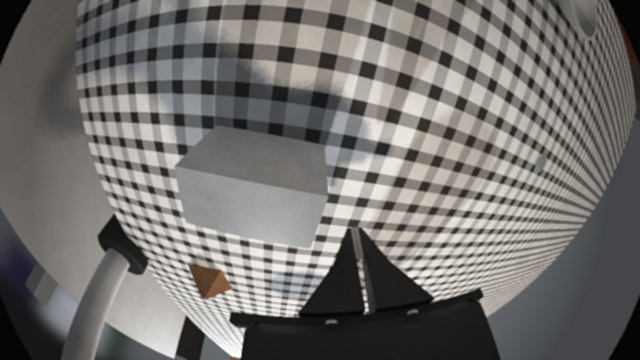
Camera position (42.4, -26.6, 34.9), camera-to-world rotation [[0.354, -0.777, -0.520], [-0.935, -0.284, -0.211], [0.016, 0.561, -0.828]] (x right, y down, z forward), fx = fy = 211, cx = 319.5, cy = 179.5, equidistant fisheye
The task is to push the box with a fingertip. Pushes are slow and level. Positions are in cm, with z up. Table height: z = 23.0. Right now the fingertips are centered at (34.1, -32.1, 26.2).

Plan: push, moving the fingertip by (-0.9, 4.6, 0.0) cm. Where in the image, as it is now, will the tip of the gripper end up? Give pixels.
(276, 221)

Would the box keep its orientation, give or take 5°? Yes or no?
No

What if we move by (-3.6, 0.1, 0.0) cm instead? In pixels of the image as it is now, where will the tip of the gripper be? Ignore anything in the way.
(329, 260)

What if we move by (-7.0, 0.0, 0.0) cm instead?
(315, 281)

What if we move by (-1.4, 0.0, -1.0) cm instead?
(342, 232)

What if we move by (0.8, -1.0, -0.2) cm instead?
(372, 221)

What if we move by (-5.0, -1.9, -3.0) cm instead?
(343, 245)

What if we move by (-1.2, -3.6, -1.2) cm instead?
(386, 237)

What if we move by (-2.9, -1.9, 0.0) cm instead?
(358, 259)
